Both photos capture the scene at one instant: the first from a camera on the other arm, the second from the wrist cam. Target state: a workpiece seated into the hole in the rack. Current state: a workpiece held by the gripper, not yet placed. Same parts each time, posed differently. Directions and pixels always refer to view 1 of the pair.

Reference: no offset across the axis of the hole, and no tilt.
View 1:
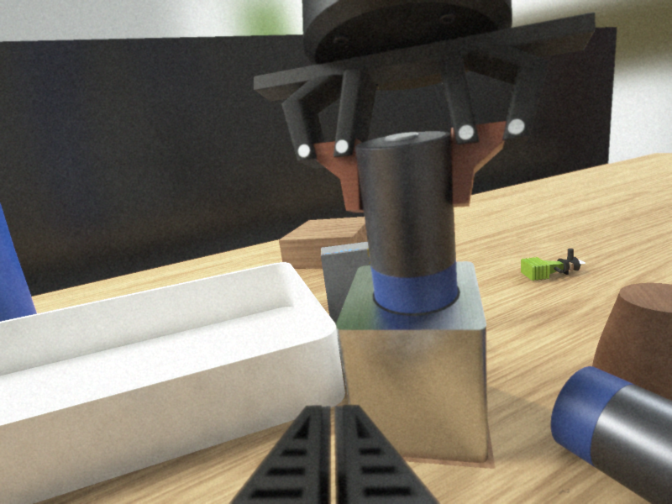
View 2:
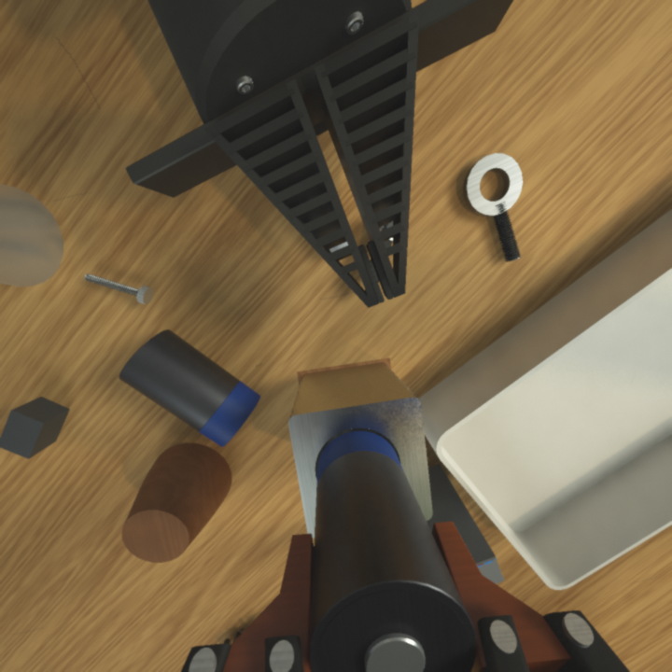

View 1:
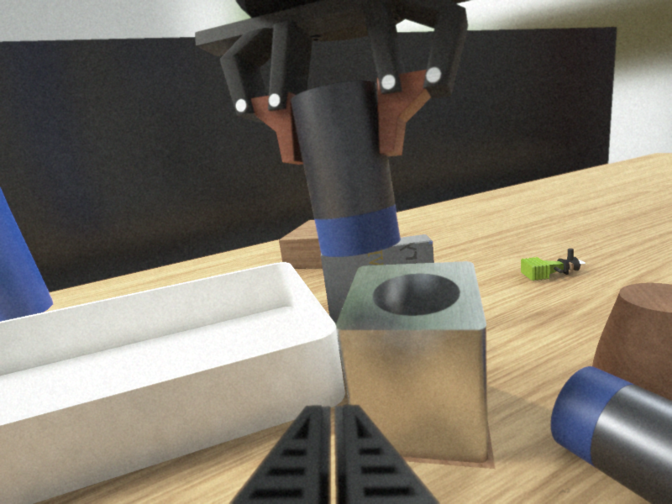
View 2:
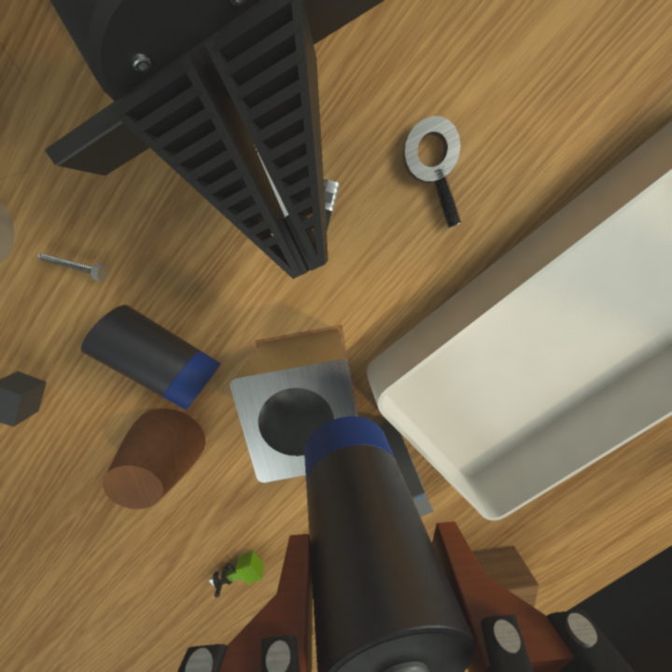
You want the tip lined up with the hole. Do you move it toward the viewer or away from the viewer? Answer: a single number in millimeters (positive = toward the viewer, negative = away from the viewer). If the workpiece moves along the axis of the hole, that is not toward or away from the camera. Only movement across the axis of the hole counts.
7.3
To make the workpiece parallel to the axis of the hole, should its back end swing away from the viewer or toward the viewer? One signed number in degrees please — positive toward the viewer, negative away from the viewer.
10
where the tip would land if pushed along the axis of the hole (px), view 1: (366, 289)
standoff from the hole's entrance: 19.8 mm

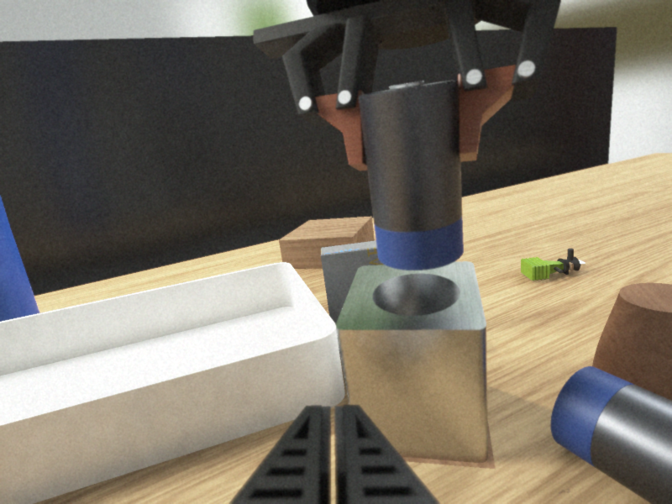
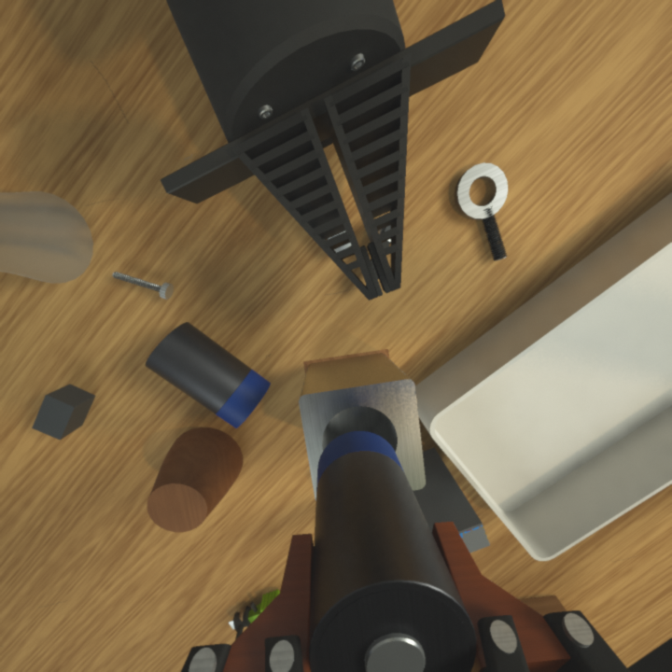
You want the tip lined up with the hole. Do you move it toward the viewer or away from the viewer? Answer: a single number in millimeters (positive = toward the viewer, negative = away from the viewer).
1.9
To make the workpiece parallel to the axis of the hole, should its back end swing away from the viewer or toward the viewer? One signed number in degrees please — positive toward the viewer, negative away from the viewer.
0
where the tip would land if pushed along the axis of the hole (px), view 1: (422, 289)
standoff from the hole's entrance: 16.5 mm

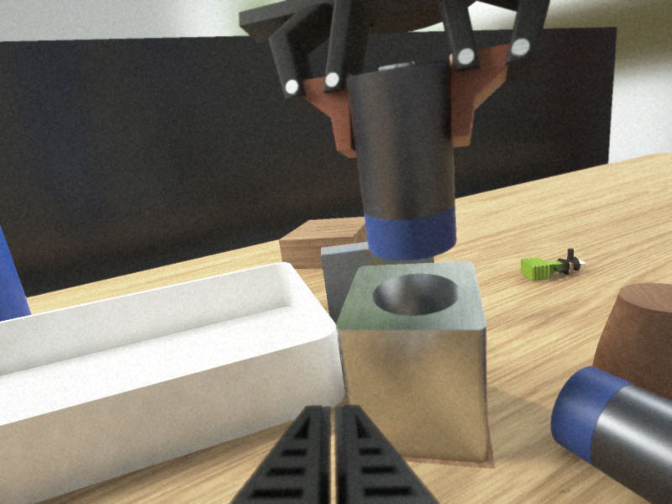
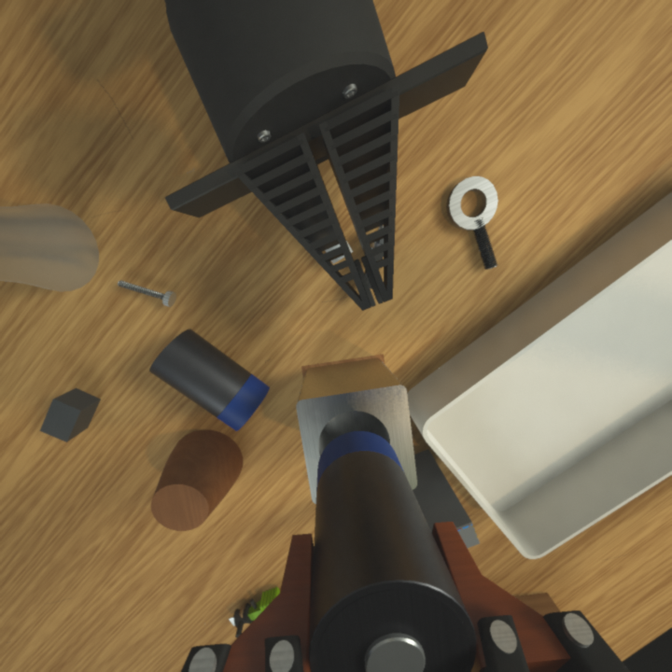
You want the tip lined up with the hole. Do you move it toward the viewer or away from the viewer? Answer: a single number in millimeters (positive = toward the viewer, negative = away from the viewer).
-2.2
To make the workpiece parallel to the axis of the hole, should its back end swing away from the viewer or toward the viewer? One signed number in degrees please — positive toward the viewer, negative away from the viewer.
0
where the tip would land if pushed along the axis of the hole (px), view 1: (416, 295)
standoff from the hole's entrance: 22.6 mm
